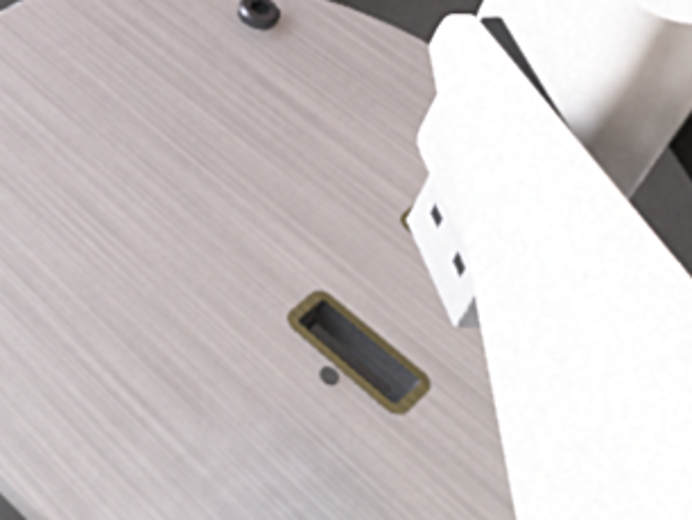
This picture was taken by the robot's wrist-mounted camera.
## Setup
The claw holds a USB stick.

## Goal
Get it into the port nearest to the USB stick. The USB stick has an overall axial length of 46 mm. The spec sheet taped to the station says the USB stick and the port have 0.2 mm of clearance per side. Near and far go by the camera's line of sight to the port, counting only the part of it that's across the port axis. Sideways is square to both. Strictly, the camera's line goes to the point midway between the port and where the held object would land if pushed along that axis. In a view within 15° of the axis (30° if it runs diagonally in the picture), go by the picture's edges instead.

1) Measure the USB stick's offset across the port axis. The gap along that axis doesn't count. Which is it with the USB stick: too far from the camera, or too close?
Too close to the camera, 2.2 mm.
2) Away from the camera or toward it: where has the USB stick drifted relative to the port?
Toward it
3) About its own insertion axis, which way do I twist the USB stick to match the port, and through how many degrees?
Counterclockwise, through 36.1 degrees.
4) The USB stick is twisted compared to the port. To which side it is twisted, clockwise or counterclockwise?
Clockwise
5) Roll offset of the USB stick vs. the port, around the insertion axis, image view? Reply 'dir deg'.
cw 36.1
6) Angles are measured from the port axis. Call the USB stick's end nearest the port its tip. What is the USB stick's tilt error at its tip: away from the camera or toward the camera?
The tip is off by 2.2° away from the camera.
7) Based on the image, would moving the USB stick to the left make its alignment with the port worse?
No
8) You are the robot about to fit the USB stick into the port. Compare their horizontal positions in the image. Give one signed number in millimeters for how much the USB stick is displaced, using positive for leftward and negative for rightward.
-3.7 mm
